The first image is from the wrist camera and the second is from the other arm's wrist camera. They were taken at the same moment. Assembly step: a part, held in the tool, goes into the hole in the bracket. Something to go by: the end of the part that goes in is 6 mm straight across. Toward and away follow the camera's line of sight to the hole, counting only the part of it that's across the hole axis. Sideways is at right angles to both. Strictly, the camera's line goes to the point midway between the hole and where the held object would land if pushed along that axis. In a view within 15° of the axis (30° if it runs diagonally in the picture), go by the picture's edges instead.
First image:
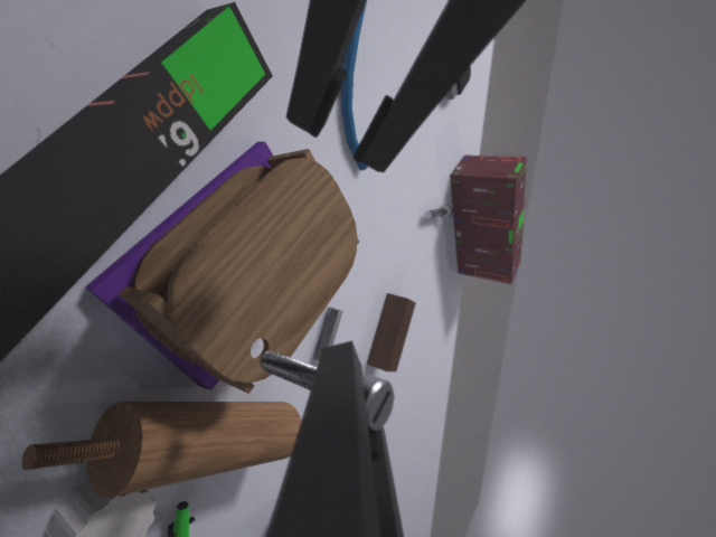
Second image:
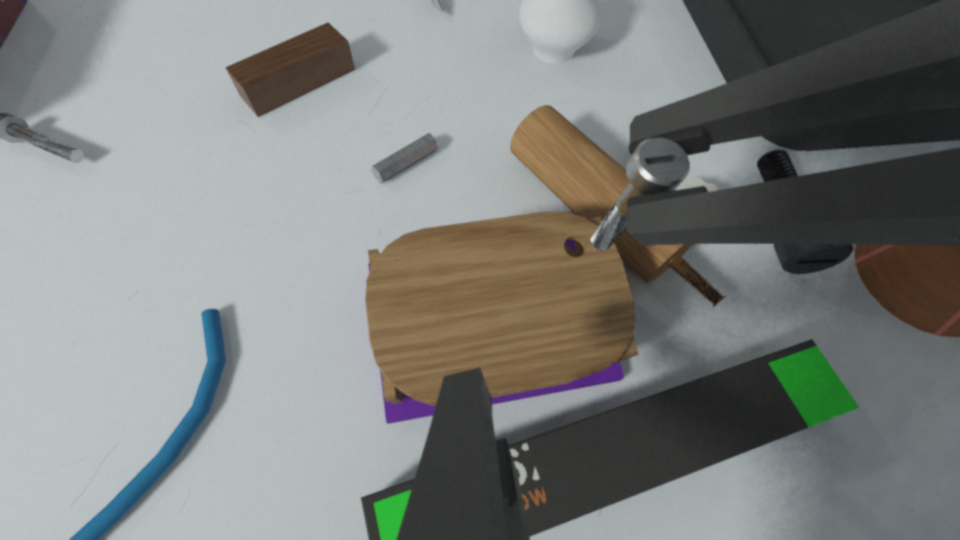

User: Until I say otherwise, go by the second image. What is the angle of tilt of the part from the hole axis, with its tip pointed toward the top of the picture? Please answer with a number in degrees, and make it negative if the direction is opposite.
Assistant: -2

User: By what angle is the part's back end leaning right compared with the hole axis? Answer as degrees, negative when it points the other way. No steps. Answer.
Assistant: 0

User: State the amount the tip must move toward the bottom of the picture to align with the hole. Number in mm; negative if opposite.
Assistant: -2.6

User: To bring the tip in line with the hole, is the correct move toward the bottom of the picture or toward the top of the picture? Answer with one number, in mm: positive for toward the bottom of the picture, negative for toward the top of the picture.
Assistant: -2.6
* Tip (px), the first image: (267, 360)
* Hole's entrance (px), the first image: (259, 349)
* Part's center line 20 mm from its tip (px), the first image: (317, 380)
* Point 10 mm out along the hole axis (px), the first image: (280, 355)
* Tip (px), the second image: (601, 241)
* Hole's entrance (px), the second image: (575, 246)
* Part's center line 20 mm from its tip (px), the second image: (627, 207)
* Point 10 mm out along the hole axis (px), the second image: (584, 233)
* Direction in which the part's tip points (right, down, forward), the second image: [-0.07, 0.35, 0.93]
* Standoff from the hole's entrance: 10.8 mm
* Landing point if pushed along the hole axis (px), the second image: (589, 255)
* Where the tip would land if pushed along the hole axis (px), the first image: (246, 352)

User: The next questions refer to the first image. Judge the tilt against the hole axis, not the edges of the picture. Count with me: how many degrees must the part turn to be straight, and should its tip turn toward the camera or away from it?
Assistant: 2 degrees, away from the camera.
